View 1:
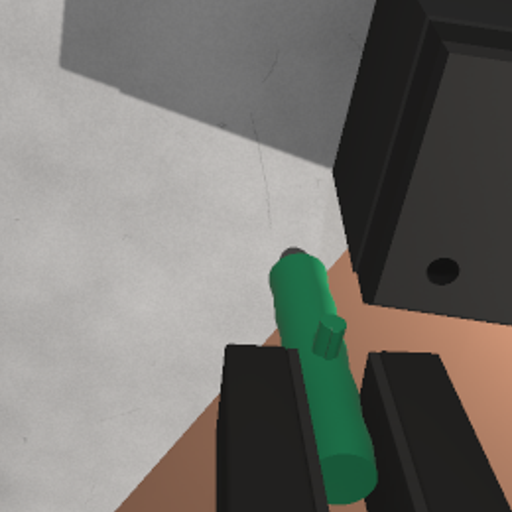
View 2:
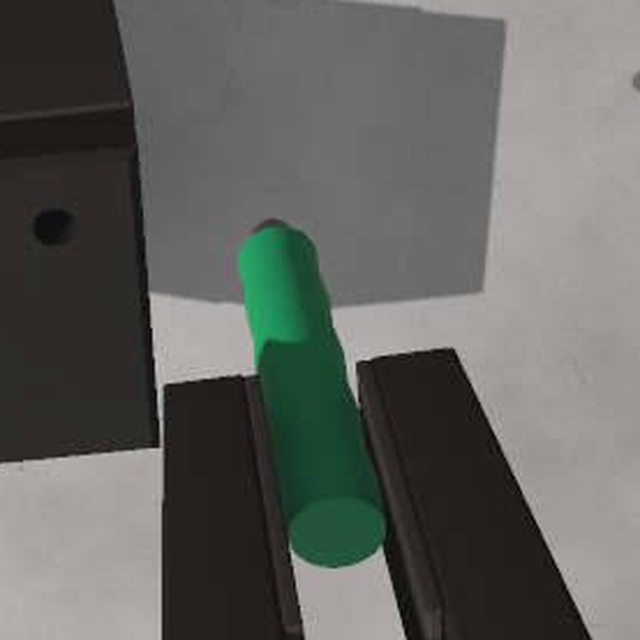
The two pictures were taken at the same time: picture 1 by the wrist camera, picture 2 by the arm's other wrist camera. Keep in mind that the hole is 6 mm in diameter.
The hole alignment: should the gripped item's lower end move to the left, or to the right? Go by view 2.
left
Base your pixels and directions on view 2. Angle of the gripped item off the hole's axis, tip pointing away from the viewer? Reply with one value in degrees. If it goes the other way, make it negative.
1
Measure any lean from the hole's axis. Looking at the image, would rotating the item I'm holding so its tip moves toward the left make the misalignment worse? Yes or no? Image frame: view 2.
No
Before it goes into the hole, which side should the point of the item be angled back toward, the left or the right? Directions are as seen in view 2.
It should be angled back toward the left.
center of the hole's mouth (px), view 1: [442, 271]
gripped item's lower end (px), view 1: [293, 256]
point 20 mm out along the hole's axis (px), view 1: [465, 335]
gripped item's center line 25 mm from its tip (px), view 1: [311, 341]
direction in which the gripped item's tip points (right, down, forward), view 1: [0.02, -0.52, 0.85]
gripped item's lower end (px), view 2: [270, 231]
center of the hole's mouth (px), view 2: [54, 227]
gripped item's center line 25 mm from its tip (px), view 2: [296, 345]
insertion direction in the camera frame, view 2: [-0.04, -0.52, 0.85]
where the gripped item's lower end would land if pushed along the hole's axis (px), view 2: [264, 213]
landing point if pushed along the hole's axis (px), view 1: [291, 243]
